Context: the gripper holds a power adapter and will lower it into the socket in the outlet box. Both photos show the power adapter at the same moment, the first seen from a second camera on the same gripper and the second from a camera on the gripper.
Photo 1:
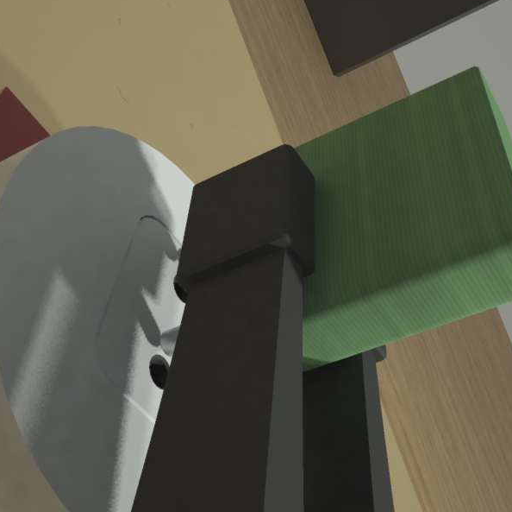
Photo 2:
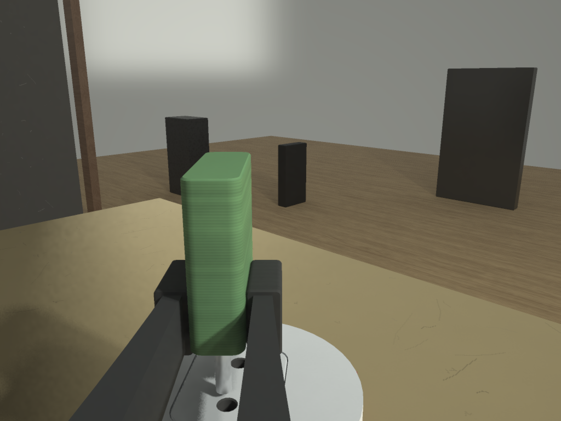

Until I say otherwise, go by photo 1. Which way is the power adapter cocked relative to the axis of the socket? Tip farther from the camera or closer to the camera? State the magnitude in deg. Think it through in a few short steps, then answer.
If it were straight, the power adapter would be seen about 58° from end-on
It's seen about 58° from end-on
Its tail end leans 58 - 58 = 0°
So: 0°

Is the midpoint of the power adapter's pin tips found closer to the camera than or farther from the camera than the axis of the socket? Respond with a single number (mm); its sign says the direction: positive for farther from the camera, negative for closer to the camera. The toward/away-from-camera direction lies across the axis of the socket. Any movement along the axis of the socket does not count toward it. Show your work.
Photo 1: tip at x=174, y=299, socket at x=172, y=327
Photo 2: tip at x=227, y=369, socket at x=233, y=382
Let g be the gap along the axis, d the offset away from photo 1's camera, and s the offset downward in photo 1
s ≈ -4.3 mm
In photo 1 it looks 1.9 mm out along the axis: 0.84 g + 0.54 d + 0.01 s = 1.9
In photo 2 it looks -1.7 mm across the axis (right is positive): 0.76 d + 0.65 s = -1.7
Solving: g = 1.4 mm, d = 1.4 mm
So: 1.4

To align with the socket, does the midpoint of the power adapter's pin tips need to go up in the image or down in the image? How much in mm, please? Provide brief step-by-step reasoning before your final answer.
Tip at x=174, y=299, socket at x=172, y=327
Gap along the axis ≈ 1.4 mm
Pushed straight in, it lands at x=168, y=302
Its miss has a component of 24.9 px up in the image
Scale that way ≈ 5.84 px/mm
Offset = 24.9 / 5.84 = 4.3 mm
So: 4.3 mm down

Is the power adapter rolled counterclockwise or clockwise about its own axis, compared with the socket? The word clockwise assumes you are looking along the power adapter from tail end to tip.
Counterclockwise
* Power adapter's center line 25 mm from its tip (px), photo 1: x=299, y=249
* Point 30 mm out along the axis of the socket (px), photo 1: x=326, y=268
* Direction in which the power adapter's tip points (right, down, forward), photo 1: [-0.87, 0.38, 0.32]
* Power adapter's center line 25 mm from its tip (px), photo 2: x=224, y=292
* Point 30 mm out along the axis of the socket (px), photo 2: x=230, y=286
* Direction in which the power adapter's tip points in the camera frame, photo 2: [0.00, 0.96, 0.27]
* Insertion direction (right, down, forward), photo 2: [0.00, 0.96, 0.27]
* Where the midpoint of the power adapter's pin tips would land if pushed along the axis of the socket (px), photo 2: x=227, y=373

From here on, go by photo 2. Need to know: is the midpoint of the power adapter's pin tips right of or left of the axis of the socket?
Left

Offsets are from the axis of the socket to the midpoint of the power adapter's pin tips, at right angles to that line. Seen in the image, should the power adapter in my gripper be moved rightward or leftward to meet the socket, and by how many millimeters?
Rightward, 1.7 mm
